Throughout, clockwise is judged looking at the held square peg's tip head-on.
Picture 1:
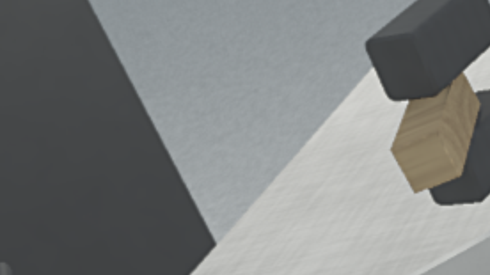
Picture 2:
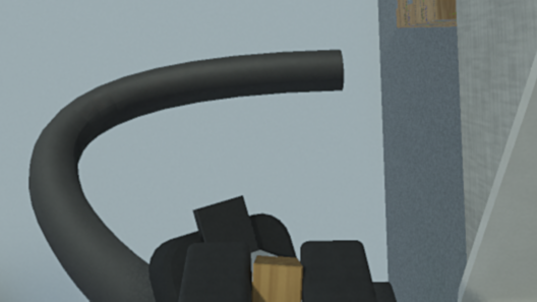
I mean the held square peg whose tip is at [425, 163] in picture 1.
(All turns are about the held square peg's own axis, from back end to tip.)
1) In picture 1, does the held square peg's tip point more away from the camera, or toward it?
Toward
